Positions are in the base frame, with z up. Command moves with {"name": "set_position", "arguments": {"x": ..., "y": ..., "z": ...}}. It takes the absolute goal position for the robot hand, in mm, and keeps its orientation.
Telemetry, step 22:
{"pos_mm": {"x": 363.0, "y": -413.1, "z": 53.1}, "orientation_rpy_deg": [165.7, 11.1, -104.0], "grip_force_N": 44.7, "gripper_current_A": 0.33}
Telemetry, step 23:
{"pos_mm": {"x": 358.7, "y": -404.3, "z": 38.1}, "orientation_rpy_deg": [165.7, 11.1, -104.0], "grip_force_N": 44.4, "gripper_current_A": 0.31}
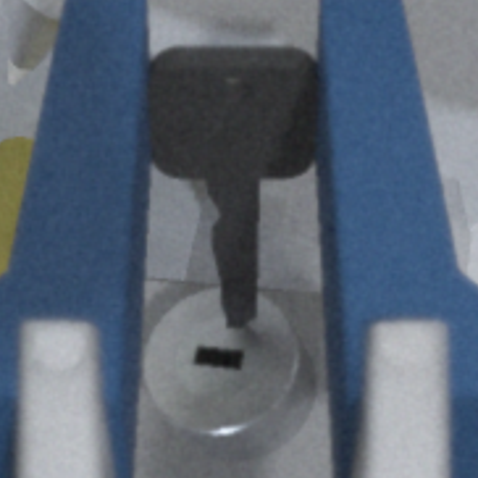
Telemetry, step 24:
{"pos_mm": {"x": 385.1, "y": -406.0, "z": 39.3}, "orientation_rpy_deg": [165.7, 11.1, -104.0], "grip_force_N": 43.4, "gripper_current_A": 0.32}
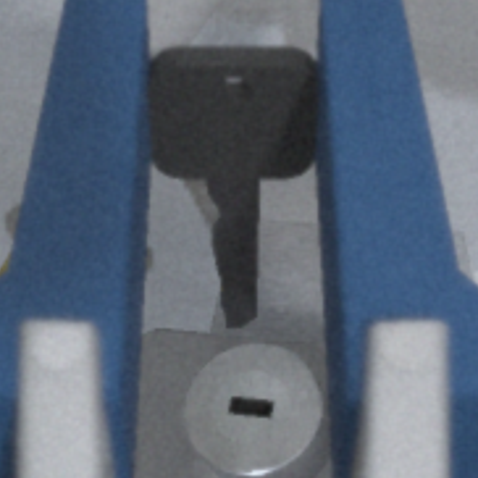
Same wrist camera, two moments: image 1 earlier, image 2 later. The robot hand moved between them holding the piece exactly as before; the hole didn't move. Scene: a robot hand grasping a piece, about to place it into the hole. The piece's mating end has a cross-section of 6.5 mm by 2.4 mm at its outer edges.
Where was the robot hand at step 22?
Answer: {"x": 363.0, "y": -413.1, "z": 53.1}
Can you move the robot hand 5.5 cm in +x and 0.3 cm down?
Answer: {"name": "set_position", "arguments": {"x": 440.1, "y": -406.0, "z": 36.3}}
